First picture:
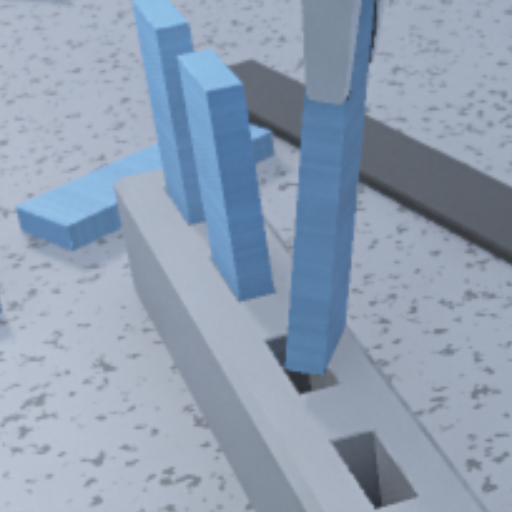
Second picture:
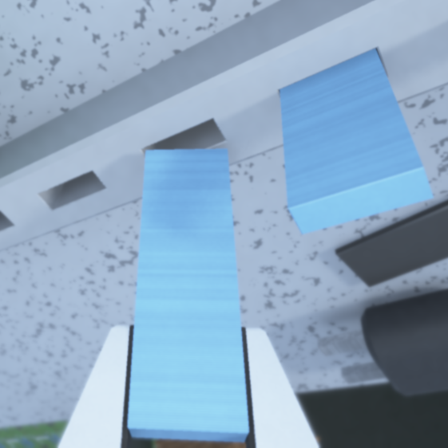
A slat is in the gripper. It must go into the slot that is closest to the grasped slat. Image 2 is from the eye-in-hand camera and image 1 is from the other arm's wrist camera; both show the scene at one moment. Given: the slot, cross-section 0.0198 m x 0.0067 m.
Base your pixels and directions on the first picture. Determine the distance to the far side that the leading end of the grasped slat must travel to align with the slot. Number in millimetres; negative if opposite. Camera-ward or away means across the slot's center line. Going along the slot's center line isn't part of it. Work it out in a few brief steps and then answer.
The first picture: tip at [316, 348], slot at [301, 360]
The second picture: tip at [186, 158], slot at [182, 145]
Let g be the gap along the axis, d the offset away from the first picture's camera, and s the offset to the right in the first picture
s ≈ 2.6 mm
In the first picture it looks 1.7 mm out along the axis: 0.87 g + 0.49 d = 1.7
In the second picture it looks 1.5 mm across the axis (right is positive): 0.91 d + 0.41 s = 1.5
Solving: g = 1.7 mm, d = 0.5 mm
Final answer: -0.5

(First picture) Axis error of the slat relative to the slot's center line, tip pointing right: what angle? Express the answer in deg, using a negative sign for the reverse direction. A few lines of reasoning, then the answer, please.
Tip at [316, 348]
30 mm back along its center line: [330, 172]
If it were straight, that would be at [292, 177]
The difference has a component of 38.1 px right
At about 6.52 px/mm, that's 38.1 / 6.52 = 5.8 mm
Its tail end leans asin(5.8 / 30) = 11° that way, so its tip points left
Final answer: -11

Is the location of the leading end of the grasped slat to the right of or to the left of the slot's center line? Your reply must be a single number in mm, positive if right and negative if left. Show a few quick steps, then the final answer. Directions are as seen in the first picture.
Tip at [316, 348], slot at [301, 360]
Gap along the axis ≈ 1.7 mm
Pushed straight in, it lands at [317, 357]
Its miss has a component of 16.1 px right
Scale that way ≈ 6.12 px/mm
Offset = 16.1 / 6.12 = 2.6 mm
Final answer: 2.6

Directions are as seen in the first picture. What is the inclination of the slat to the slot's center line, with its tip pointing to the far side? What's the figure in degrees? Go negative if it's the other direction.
-3

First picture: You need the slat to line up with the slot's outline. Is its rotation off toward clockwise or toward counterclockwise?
It's off toward clockwise.

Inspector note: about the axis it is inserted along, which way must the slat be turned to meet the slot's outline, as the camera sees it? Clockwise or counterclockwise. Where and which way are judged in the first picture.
counterclockwise
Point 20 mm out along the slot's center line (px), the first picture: [285, 250]
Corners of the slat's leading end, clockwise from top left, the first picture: [309, 322], [345, 327], [323, 376], [284, 370]
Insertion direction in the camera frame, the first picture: [0.07, 0.82, 0.57]
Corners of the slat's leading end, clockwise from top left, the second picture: [145, 149], [227, 148], [225, 166], [147, 167]
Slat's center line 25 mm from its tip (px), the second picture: [186, 242]
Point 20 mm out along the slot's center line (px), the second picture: [172, 198]
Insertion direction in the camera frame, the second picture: [0.18, -0.68, 0.71]
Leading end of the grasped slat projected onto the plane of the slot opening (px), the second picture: [187, 154]
